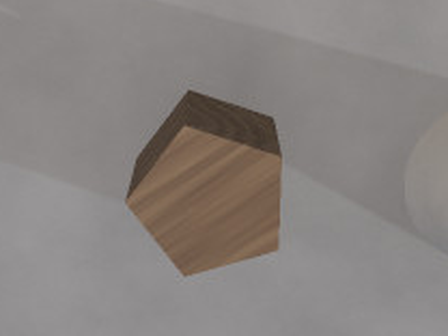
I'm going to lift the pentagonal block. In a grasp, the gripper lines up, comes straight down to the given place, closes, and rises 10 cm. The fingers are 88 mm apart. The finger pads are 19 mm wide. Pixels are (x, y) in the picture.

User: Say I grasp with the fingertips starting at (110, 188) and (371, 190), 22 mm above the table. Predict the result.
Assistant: It's held firmly, and lifts cleanly.
